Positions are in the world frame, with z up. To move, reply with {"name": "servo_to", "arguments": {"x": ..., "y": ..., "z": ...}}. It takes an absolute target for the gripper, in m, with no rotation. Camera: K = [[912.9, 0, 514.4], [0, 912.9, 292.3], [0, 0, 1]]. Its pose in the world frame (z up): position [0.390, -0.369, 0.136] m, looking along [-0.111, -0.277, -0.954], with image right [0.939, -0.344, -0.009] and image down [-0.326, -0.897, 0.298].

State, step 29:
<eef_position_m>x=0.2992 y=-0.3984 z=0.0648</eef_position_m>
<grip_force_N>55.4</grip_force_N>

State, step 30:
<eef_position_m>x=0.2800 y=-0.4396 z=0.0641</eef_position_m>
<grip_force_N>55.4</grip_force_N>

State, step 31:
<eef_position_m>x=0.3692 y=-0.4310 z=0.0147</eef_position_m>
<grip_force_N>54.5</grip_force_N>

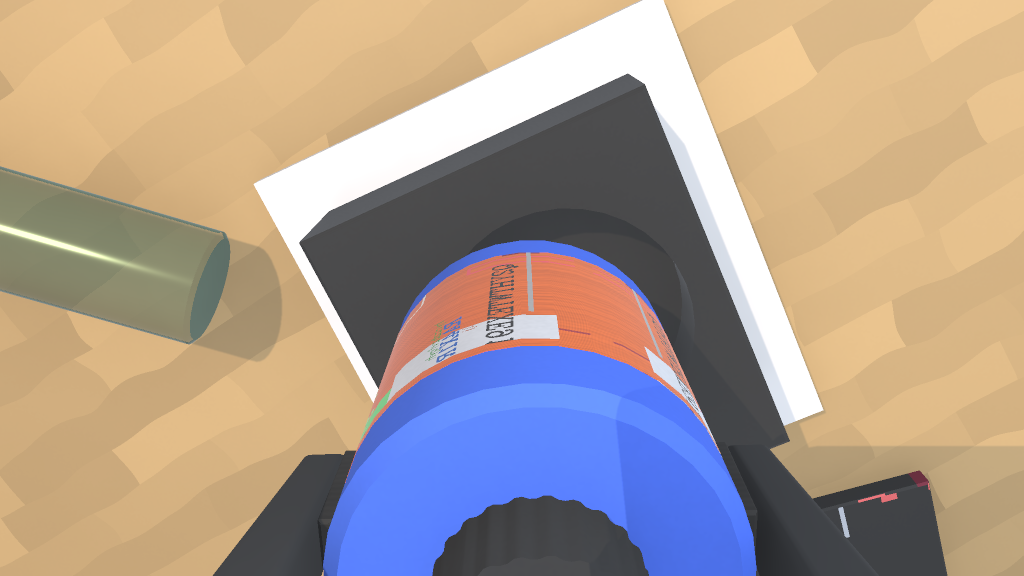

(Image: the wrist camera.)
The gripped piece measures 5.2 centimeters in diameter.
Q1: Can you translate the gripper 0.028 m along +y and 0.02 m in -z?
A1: {"name": "servo_to", "arguments": {"x": 0.3692, "y": -0.4030, "z": -0.0053}}
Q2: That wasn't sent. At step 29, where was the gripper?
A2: x=0.2992 y=-0.3984 z=0.0648
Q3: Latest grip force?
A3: 54.5 N
